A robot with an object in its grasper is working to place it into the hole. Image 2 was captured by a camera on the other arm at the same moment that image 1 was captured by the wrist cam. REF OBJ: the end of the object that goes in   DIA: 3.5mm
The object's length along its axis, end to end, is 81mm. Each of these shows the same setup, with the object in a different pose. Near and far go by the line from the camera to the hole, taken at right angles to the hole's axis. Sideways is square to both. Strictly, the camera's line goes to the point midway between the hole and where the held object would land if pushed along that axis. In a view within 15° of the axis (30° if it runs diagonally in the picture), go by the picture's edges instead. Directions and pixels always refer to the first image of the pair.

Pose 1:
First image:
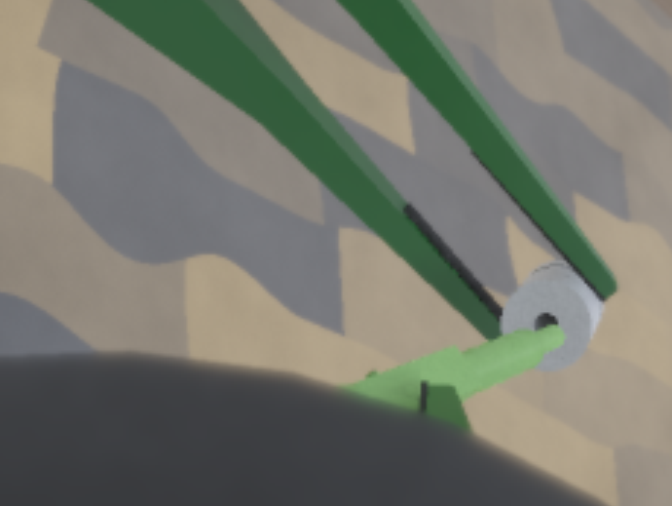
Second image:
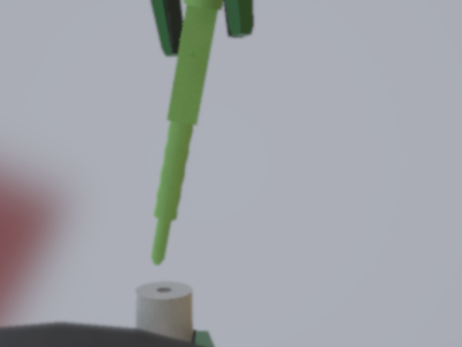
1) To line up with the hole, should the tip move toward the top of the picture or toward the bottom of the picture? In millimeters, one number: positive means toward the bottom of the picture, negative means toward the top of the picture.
-0.1
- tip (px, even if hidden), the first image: (558,334)
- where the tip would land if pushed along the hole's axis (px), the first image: (563,326)

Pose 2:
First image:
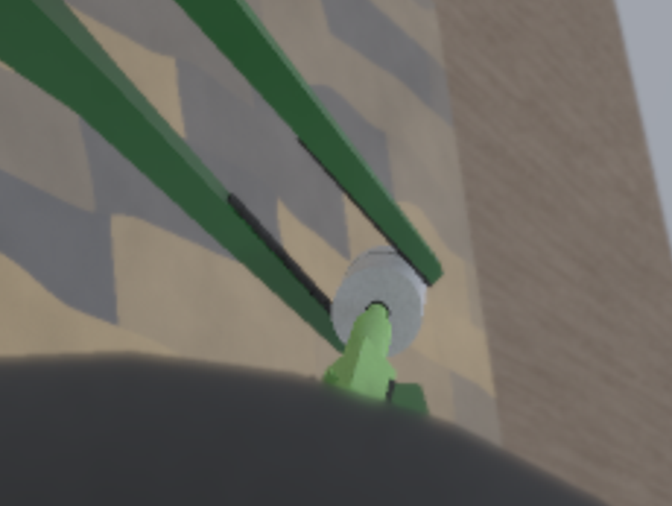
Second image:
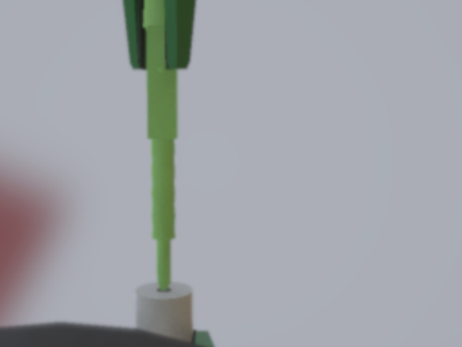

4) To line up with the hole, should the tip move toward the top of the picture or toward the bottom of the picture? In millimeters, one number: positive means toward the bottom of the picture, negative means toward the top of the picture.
0.0
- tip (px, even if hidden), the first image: (377,313)
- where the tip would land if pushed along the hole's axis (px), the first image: (377,312)

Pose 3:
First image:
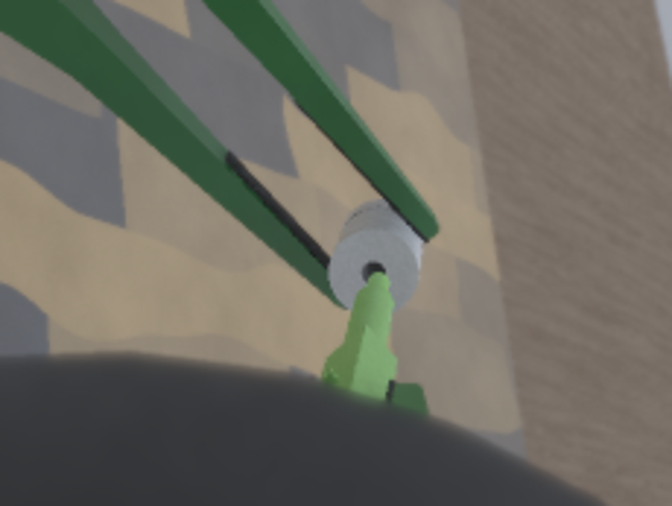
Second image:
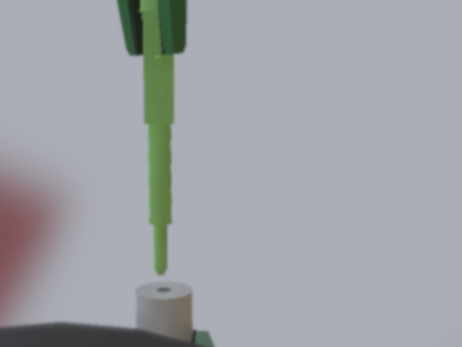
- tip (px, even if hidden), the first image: (379,279)
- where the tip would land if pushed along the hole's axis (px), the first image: (380,273)

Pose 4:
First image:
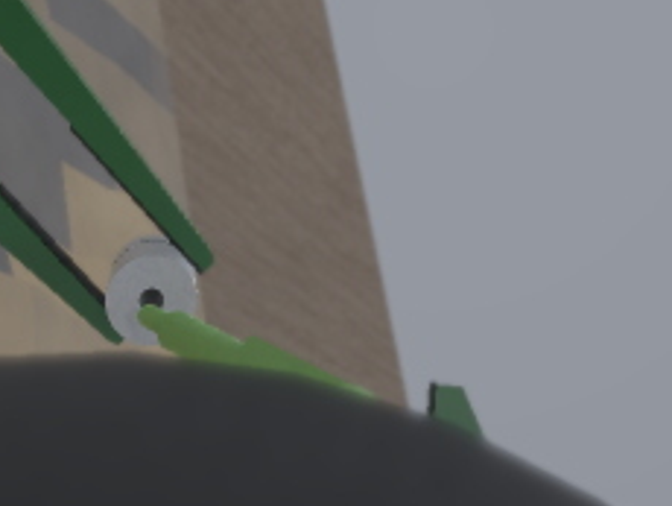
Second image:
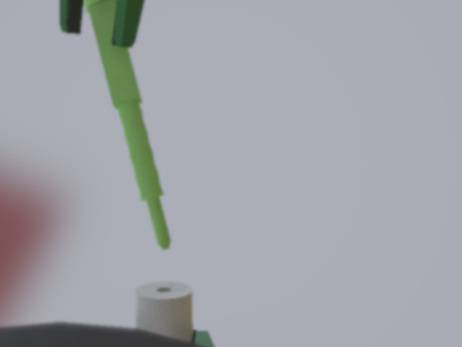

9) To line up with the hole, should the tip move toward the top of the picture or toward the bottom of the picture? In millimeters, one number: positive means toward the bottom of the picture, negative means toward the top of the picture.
0.3
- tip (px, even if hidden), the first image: (144,313)
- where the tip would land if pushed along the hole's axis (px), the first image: (144,299)

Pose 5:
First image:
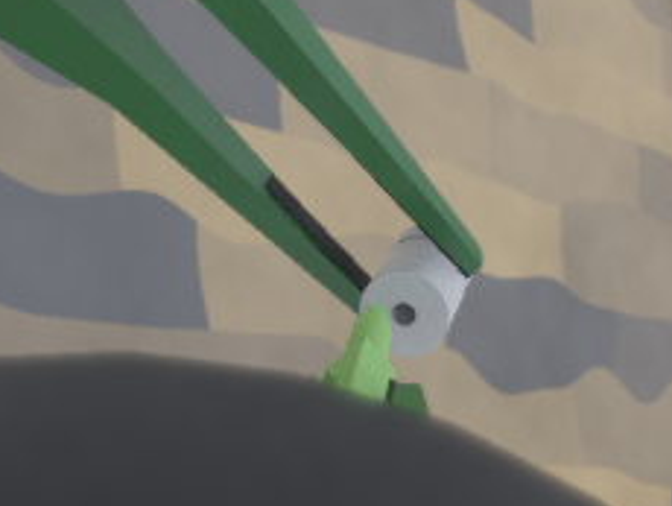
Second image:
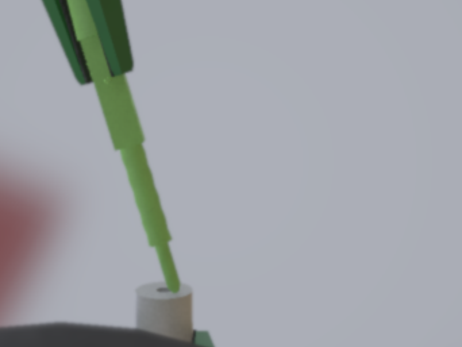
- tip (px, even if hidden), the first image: (377,313)
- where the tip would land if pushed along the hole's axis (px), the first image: (377,312)

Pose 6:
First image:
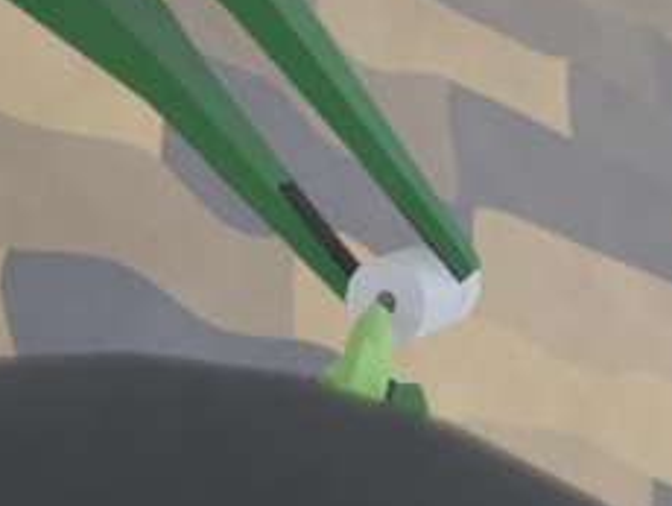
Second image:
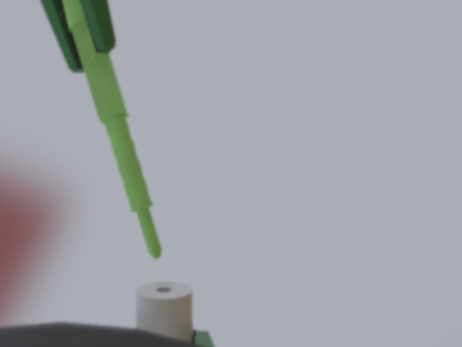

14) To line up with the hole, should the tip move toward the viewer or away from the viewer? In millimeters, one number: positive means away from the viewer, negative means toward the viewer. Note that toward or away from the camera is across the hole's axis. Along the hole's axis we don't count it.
2.2
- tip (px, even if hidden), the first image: (377,313)
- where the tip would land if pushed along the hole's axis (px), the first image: (398,304)
